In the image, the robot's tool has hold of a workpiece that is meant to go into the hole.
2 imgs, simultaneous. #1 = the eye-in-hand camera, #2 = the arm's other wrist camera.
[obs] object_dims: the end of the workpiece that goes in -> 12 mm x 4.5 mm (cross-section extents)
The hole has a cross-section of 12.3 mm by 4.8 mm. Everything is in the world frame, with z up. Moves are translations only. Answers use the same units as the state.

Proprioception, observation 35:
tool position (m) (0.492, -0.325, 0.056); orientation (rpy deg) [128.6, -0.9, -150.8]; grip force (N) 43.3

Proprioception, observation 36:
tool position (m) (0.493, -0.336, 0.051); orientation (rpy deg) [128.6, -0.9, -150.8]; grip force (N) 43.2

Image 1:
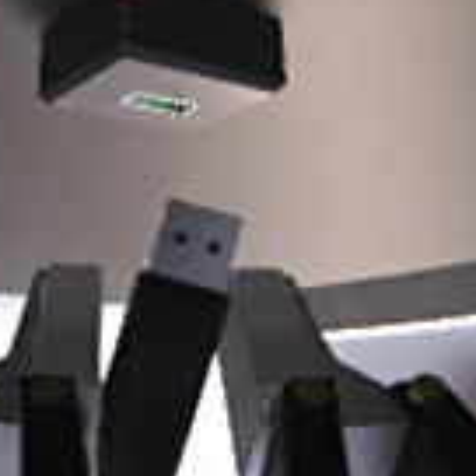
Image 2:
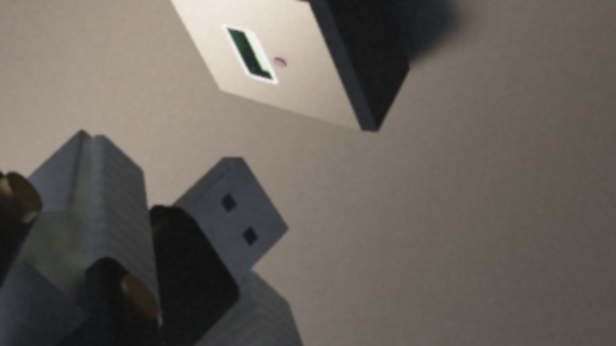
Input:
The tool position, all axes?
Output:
(0.493, -0.336, 0.051)
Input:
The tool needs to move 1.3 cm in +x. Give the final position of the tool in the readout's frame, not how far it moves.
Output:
(0.506, -0.336, 0.051)
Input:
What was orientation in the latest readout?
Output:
[128.6, -0.9, -150.8]
